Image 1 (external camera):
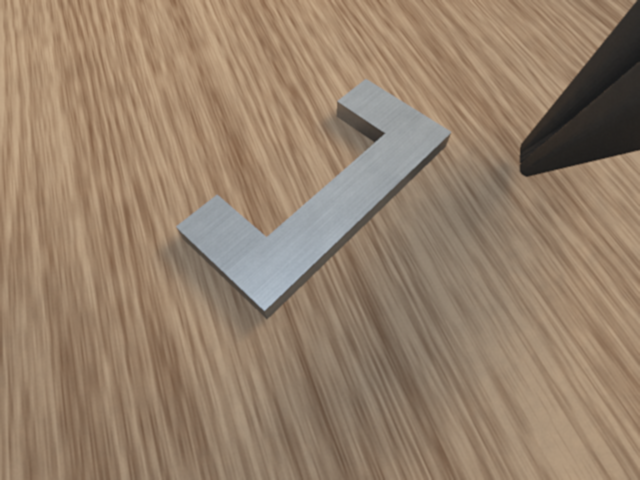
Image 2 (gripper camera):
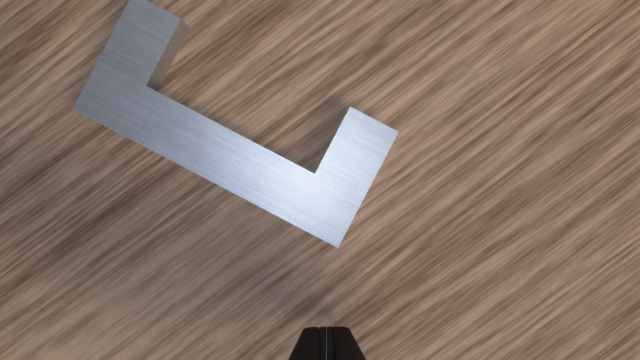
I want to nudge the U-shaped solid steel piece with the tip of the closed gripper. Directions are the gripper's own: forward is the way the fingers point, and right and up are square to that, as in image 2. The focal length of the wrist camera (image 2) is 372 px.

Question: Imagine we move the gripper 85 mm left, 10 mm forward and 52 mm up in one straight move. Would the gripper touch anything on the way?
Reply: No.

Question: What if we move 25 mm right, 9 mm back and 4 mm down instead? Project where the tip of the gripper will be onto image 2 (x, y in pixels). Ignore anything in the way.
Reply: (390, 352)

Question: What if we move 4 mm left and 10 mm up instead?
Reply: (316, 311)
